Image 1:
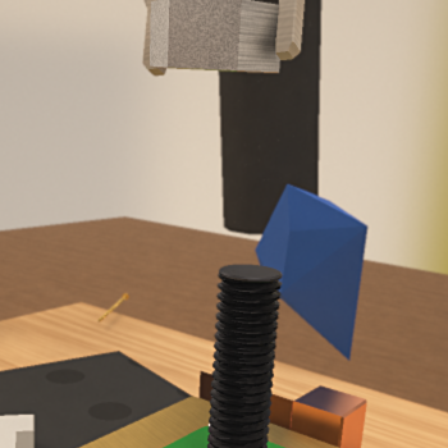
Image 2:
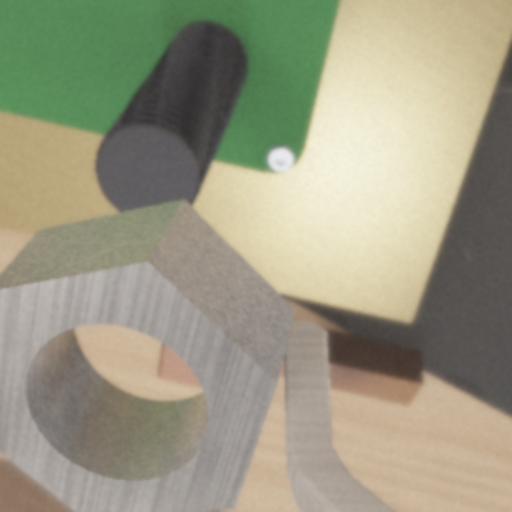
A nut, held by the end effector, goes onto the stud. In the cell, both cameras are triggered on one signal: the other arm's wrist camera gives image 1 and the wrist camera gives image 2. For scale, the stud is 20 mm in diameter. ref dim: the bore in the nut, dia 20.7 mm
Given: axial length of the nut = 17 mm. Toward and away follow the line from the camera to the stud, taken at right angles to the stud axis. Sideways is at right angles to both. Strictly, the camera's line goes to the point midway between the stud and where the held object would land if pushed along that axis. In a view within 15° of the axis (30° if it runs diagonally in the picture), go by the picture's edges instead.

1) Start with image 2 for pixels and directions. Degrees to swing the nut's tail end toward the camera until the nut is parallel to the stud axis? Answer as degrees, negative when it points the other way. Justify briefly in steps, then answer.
If it were straight, the nut would be seen about 36° from end-on
It's seen about 33° from end-on
Its tail end leans 36 - 33 = 3° toward the camera, so its leading end points away from the camera
=> -3

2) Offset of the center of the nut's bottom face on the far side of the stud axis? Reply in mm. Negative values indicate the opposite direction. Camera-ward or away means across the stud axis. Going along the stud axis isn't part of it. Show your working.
Image 2: leading end at [154, 331], stud at [146, 176]
Image 1: leading end at [213, 70], stud at [250, 270]
Let g be the gap along the axis, d the offset away from image 2's camera, and s the offset to the right in image 2
s ≈ 10.6 mm
In image 2 it looks 16.2 mm out along the axis: 0.46 g + 0.89 d - 0.06 s = 16.2
In image 1 it looks 55.3 mm out along the axis: 0.98 g + 0.14 d + 0.16 s = 55.3
Solving: g = 56.1 mm, d = -10.1 mm
=> -10.1

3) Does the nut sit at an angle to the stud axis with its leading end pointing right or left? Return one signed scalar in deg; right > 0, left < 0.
3

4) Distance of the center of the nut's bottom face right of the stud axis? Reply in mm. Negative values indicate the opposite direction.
10.6
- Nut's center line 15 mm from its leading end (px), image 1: [216, 11]
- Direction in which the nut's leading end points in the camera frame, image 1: [-0.04, 0.94, 0.35]
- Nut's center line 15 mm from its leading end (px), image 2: [121, 397]
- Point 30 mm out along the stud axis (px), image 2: [103, 256]
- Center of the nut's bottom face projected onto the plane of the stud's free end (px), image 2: [223, 156]
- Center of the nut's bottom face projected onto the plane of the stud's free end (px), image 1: [202, 266]

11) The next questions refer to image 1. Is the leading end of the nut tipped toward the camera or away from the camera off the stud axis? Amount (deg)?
Away, 4°

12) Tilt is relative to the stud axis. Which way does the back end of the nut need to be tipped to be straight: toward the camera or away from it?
The back end needs to be tipped away from the camera.
